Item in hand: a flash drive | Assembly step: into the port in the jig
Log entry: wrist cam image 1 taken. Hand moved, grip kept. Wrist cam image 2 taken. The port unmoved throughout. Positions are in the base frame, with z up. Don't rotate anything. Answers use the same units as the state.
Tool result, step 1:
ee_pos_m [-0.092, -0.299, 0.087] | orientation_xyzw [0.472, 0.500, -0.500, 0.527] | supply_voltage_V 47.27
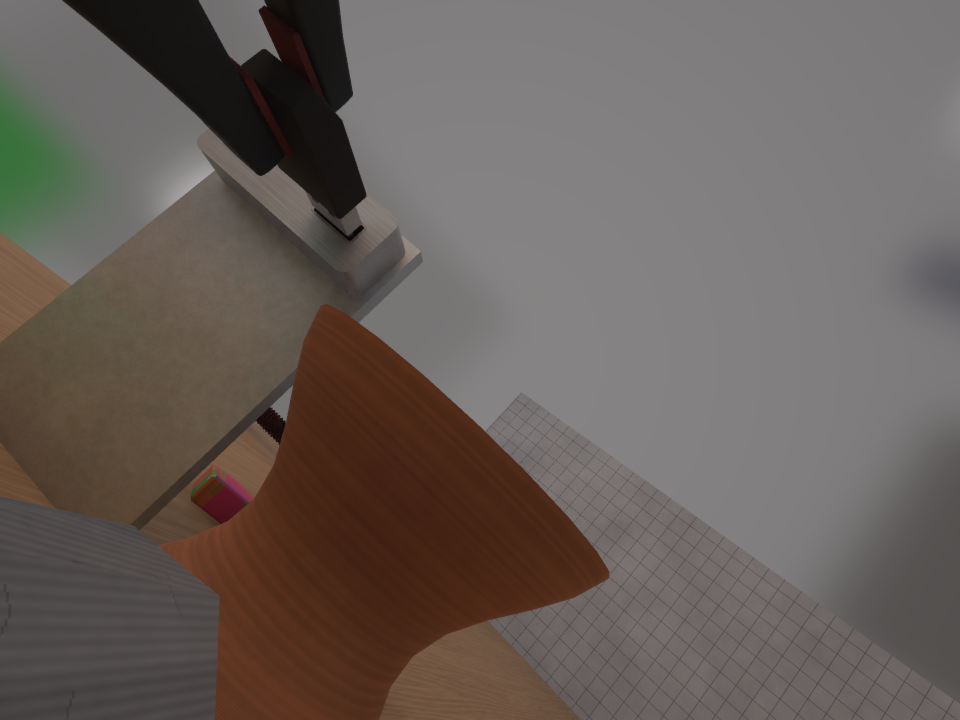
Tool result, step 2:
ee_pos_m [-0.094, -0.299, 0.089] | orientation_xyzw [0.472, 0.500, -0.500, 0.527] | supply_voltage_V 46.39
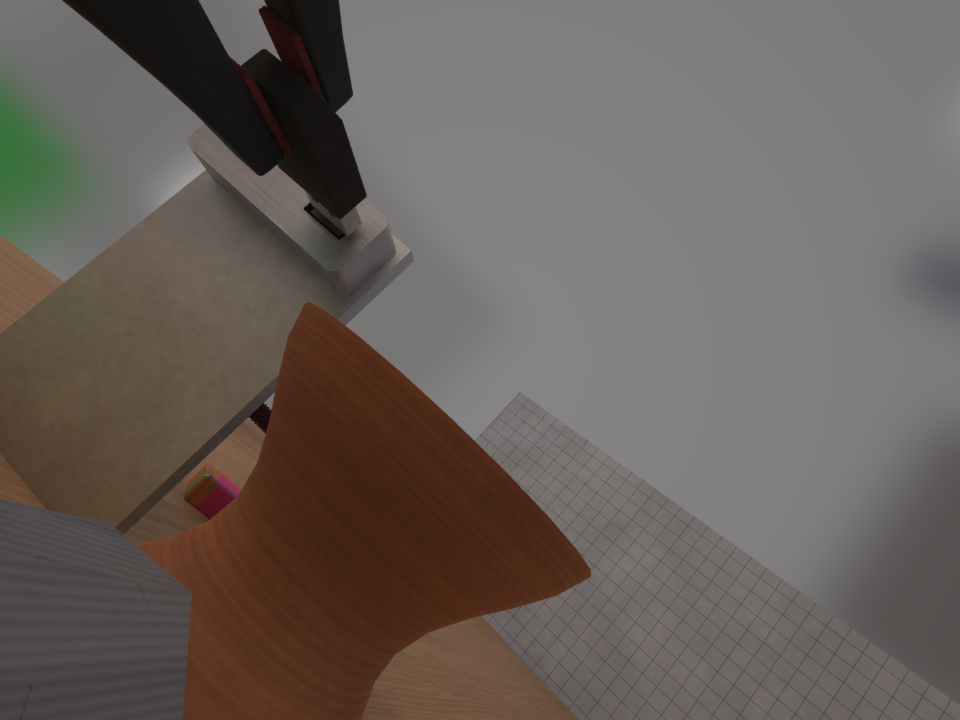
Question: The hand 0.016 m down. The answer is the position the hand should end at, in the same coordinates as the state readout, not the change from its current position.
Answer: [-0.094, -0.299, 0.073]
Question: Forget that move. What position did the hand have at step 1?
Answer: [-0.092, -0.299, 0.087]
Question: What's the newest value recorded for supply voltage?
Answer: 46.39 V
